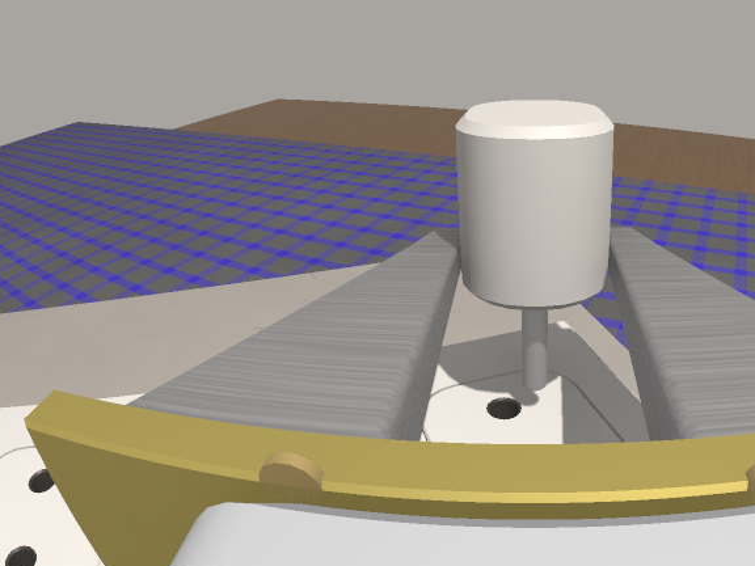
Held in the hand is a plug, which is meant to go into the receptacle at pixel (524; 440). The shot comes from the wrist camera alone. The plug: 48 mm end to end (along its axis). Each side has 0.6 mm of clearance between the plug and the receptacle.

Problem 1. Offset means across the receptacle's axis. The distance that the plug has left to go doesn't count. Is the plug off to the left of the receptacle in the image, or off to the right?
It's off to the right.

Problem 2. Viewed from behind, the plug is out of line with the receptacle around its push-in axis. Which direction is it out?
Clockwise

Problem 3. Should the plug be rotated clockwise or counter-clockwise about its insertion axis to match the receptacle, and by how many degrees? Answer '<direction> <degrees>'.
counter-clockwise 24

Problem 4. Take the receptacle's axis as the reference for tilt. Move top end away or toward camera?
toward

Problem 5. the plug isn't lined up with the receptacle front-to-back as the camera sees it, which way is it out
back, away from the camera

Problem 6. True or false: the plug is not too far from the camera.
False

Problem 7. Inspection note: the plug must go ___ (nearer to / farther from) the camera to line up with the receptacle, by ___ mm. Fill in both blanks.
Nearer to, 19.1 mm
